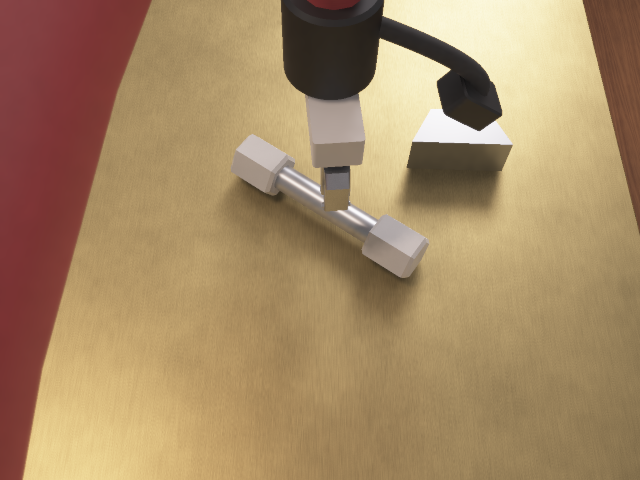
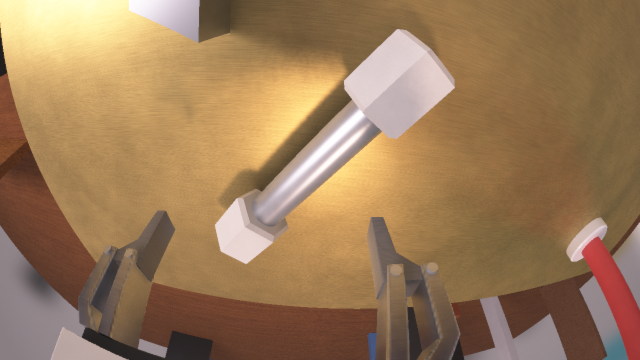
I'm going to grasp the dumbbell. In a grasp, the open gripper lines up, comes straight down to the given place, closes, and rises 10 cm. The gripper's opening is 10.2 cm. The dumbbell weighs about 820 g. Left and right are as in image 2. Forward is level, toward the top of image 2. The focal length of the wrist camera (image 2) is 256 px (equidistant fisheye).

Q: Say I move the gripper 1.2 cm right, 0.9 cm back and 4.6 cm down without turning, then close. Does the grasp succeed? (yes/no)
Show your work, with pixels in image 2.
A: Open fingertips: (218, 181) and (374, 183)
Their height above the table: 2.2 cm
Way in: clear.
The fingers overlap it by 1.0 cm from their tips.
They meet a corner or a slope.
That's too steep for friction to hold.
Answer: no

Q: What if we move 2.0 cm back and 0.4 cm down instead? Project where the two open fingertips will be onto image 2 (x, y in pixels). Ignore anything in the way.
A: (186, 239) and (362, 246)

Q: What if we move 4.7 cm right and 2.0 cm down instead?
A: (261, 198) and (443, 198)
